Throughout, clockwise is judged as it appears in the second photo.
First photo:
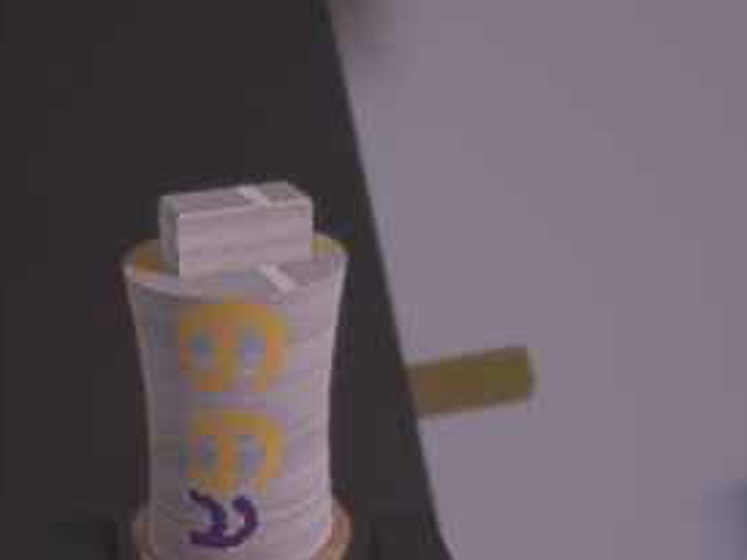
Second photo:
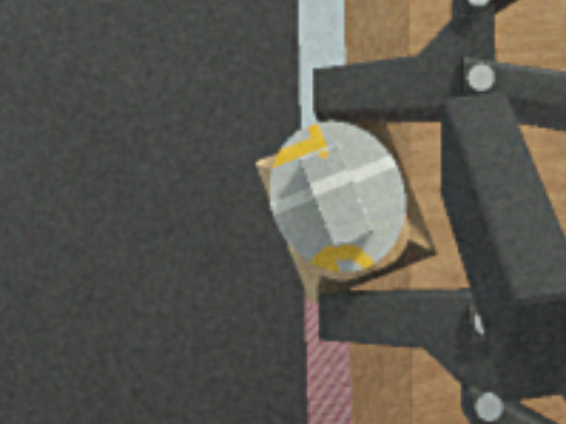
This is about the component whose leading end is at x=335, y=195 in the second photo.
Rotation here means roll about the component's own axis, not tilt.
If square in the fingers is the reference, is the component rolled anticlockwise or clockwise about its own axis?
anticlockwise
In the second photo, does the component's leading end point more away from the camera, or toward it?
toward
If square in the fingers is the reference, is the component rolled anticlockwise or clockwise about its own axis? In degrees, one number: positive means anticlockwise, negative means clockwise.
20
